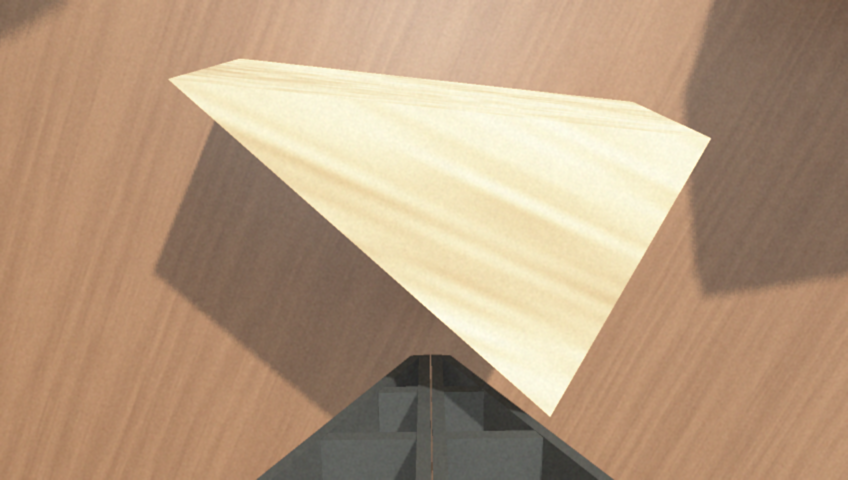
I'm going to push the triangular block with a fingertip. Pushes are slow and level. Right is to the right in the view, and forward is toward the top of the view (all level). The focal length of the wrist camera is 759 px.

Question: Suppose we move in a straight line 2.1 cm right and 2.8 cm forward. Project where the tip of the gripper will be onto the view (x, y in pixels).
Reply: (564, 209)

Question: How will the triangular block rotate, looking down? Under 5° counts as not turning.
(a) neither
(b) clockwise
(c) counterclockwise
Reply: c
